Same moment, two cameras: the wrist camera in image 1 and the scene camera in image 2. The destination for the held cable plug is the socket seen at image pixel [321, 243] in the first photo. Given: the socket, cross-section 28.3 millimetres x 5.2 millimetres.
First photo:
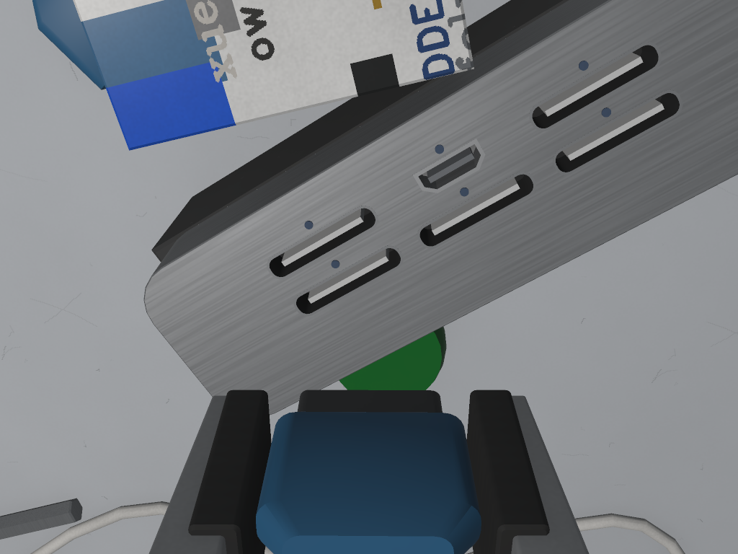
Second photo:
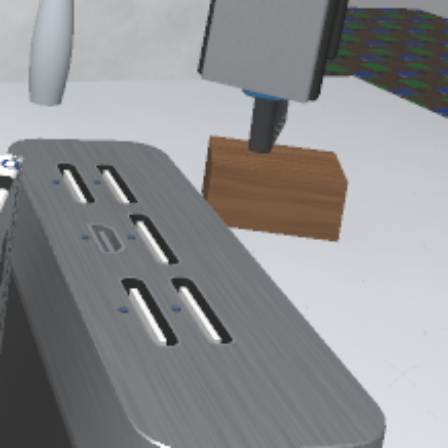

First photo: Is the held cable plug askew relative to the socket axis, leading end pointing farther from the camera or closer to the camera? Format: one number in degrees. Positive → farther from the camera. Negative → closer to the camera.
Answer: 1
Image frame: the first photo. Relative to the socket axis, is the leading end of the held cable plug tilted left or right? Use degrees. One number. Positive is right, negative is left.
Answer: -1
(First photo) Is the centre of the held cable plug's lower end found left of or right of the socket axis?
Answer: Right
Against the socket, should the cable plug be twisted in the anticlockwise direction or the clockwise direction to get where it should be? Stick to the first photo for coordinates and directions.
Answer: anticlockwise
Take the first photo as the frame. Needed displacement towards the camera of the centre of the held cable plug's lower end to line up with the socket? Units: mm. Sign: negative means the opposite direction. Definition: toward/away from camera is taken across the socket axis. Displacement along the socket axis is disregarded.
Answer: 16
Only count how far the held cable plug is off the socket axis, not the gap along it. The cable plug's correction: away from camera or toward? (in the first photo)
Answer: Toward the camera.
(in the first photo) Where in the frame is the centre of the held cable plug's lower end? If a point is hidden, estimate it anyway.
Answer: (370, 399)
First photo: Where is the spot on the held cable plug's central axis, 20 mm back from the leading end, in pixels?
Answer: (369, 462)
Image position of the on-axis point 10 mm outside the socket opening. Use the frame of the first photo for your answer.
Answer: (317, 260)
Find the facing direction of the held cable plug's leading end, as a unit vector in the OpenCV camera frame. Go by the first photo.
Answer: [0.01, -0.39, 0.92]
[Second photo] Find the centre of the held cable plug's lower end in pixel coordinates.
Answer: (267, 135)
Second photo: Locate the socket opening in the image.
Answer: (148, 309)
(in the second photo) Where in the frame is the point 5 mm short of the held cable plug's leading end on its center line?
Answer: (270, 112)
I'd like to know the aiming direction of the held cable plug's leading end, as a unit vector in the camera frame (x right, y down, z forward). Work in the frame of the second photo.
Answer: [-0.12, 0.98, 0.14]
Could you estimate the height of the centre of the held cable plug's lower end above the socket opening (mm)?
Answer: 38
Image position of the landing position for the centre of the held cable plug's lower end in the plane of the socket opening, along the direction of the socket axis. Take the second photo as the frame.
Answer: (241, 304)
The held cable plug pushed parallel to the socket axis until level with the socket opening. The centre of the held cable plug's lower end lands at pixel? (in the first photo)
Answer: (374, 311)
